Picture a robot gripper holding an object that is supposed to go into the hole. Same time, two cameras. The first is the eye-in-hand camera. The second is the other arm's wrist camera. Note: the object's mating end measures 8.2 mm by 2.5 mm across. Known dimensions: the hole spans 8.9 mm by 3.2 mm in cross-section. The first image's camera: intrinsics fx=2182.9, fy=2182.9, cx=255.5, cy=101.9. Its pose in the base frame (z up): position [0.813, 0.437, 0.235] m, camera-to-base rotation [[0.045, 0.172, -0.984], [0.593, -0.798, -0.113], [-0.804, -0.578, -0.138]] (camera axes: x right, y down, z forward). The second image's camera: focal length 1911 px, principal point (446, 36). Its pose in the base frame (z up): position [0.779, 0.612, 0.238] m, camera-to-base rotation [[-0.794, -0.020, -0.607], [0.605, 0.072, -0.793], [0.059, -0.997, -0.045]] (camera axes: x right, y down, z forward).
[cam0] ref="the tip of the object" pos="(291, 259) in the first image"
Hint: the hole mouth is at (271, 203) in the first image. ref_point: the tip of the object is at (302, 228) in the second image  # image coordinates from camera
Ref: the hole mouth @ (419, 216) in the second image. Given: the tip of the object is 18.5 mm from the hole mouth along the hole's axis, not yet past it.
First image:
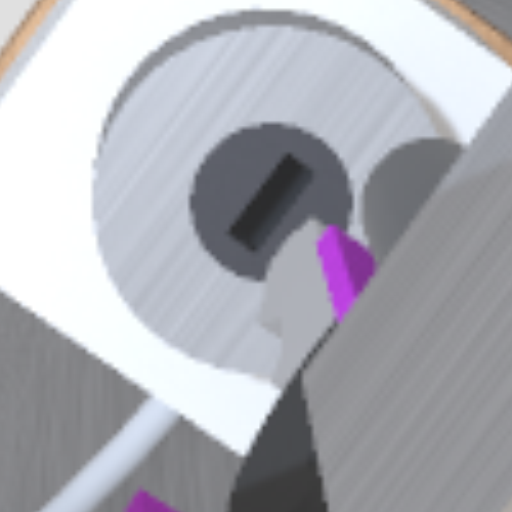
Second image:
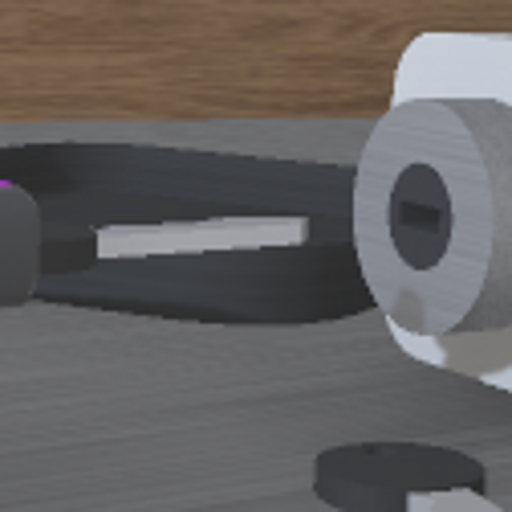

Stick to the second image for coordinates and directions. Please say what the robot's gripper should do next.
Shift the object 0.8 mm up in the image. Then guide it straight in.

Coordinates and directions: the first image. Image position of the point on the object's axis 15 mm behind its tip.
(307, 311)

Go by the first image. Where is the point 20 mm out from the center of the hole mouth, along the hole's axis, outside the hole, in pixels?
(284, 259)

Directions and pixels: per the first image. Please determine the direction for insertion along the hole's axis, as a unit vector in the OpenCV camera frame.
[-0.04, -0.17, 0.98]

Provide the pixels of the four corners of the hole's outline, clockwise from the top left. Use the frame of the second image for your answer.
(400, 199), (440, 209), (439, 233), (399, 223)

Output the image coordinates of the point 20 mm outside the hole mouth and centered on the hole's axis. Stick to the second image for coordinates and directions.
(292, 222)

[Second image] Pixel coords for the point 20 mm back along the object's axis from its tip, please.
(163, 237)

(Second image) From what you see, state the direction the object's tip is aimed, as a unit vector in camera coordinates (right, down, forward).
[0.79, 0.01, 0.61]

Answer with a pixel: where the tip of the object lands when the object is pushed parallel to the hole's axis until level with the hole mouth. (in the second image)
(419, 222)

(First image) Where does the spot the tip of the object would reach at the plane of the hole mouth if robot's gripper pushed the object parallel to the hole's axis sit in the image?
(278, 208)

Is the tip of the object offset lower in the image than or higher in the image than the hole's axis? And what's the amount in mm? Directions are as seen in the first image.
0.4 mm lower
